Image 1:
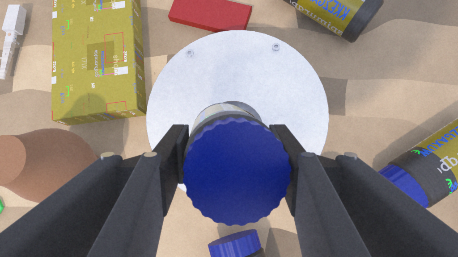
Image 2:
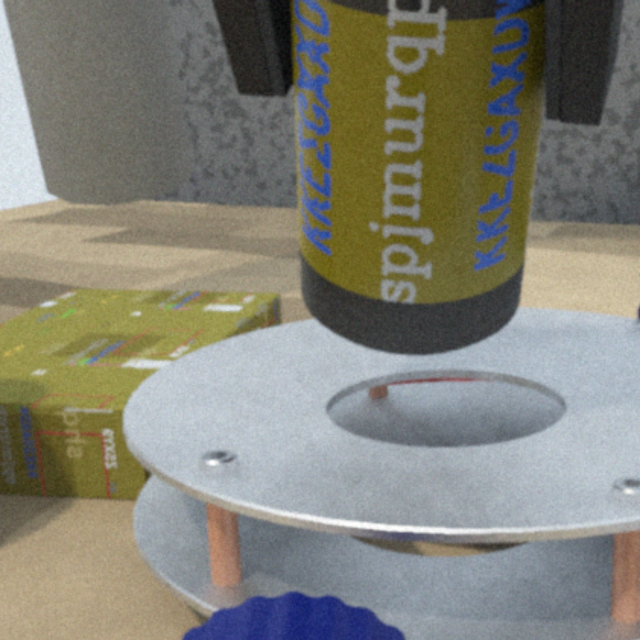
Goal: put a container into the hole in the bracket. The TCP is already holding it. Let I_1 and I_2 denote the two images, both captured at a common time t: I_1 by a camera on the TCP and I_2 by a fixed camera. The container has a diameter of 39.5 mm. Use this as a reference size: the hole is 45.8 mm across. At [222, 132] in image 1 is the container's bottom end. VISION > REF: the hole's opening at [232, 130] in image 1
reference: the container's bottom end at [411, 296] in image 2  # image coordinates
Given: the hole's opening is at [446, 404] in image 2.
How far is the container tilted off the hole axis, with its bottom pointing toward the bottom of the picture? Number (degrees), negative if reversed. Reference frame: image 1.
-20
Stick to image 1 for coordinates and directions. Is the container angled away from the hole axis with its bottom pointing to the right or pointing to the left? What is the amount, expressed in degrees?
8 deg left
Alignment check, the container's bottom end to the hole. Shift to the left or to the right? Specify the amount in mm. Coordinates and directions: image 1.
5 mm right
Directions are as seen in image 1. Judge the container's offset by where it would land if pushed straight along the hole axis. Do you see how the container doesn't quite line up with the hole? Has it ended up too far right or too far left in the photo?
It's ended up too far left.
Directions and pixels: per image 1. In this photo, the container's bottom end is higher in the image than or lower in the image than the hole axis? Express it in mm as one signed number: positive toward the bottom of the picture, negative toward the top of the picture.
6
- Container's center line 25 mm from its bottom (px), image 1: [225, 139]
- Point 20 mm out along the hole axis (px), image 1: [230, 124]
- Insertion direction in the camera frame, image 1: [0.08, 0.20, 0.98]
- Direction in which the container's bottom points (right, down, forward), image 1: [-0.08, -0.14, 0.99]
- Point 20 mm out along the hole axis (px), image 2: [445, 302]
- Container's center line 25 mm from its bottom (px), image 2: [416, 172]
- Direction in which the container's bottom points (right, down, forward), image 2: [-0.06, 0.79, 0.61]
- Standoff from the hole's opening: 22 mm
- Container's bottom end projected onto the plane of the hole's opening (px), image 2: [413, 411]
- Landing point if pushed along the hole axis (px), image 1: [225, 138]
